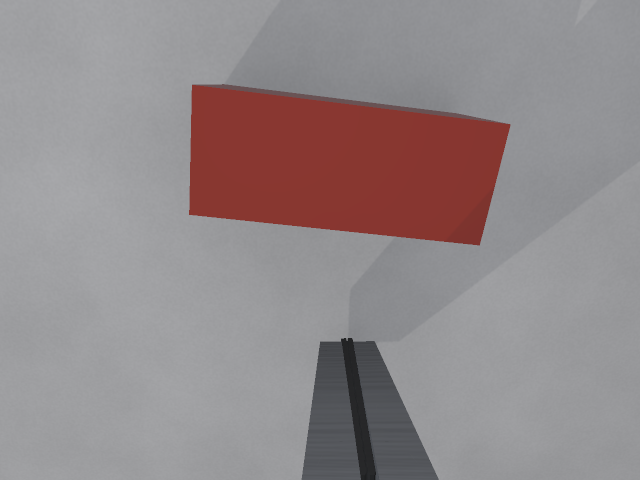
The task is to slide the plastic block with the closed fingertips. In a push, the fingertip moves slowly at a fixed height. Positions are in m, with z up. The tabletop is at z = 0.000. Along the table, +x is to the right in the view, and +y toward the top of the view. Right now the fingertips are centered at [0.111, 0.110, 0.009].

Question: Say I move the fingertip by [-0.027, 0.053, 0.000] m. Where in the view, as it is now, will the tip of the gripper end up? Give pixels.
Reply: [232, 166]

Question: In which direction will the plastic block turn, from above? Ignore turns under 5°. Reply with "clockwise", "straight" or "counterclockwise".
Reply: clockwise
